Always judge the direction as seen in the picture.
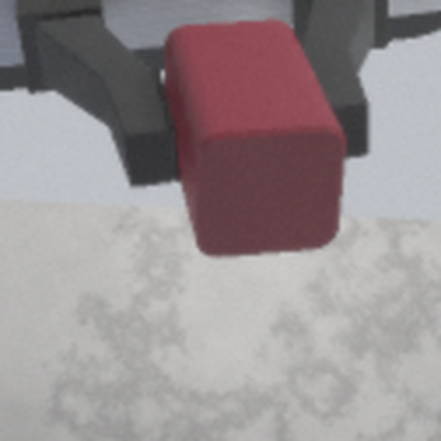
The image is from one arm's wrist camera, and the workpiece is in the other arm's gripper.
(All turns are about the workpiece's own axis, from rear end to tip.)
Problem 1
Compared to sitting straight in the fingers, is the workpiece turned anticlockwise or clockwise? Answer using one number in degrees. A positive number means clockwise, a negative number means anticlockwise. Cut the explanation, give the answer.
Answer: 4
